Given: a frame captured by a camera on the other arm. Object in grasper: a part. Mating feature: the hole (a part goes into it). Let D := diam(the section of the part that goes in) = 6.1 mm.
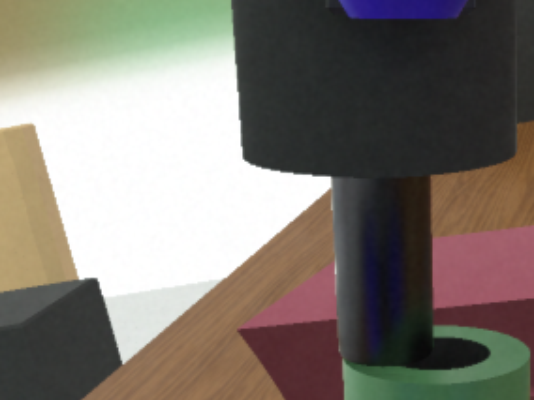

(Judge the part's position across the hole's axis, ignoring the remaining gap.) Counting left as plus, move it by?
-3.2 mm
